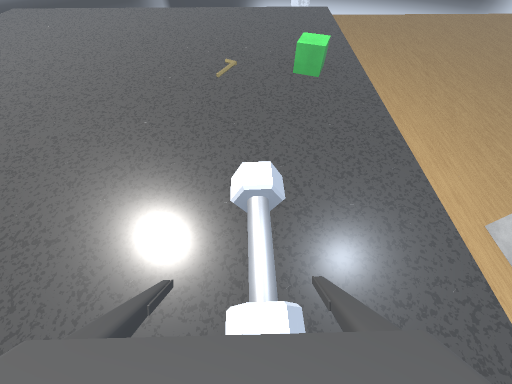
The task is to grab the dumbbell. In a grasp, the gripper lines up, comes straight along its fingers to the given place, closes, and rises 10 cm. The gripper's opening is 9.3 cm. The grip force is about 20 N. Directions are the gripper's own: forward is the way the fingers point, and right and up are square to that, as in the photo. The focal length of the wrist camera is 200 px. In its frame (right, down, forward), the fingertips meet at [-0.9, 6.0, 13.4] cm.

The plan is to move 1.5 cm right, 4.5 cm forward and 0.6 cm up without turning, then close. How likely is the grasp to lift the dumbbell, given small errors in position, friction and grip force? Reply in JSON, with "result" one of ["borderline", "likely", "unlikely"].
{"result": "unlikely"}
